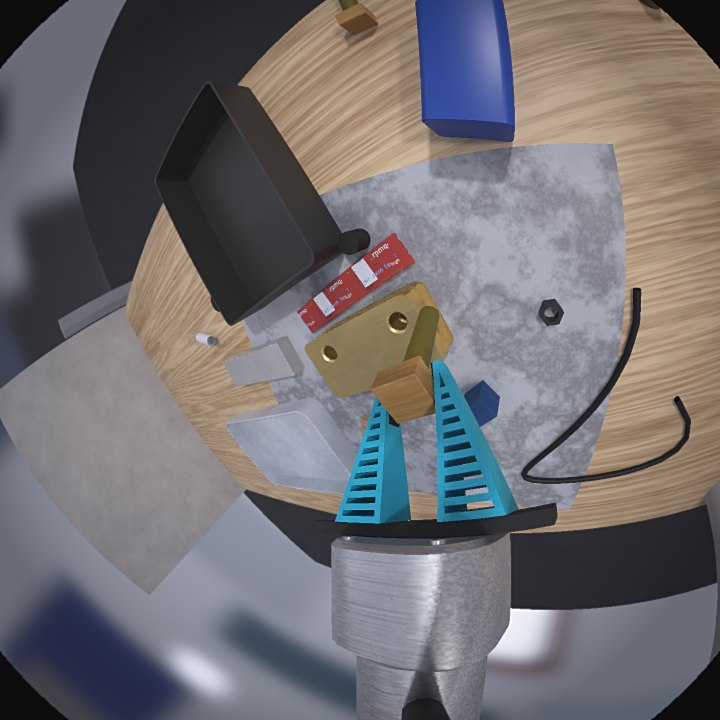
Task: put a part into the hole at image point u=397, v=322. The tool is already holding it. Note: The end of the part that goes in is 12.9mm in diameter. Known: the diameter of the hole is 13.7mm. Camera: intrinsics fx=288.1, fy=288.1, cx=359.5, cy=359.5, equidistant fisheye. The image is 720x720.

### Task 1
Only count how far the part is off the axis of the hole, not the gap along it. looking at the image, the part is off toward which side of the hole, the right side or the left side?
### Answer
the right side

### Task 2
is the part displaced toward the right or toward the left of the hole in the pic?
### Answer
toward the right

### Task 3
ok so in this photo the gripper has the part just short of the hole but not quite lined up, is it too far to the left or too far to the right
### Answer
too far to the right

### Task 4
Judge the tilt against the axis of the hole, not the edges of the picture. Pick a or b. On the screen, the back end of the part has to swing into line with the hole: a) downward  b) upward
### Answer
b

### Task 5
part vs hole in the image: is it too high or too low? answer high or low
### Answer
high

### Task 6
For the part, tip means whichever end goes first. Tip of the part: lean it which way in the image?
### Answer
Right

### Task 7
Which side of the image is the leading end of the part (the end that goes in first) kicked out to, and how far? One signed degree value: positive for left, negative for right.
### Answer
9°

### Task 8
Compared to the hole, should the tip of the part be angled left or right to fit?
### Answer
Right.
